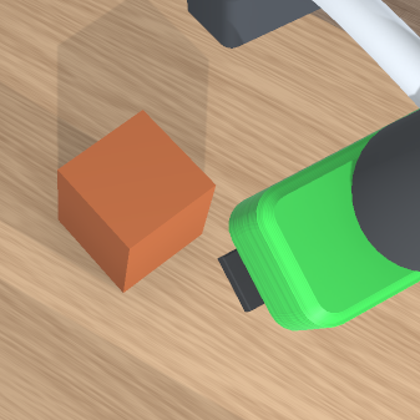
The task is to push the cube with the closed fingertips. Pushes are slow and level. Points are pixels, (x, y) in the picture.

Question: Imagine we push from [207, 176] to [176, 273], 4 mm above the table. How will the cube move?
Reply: It slides, and turns clockwise by about 40° (seen from above).
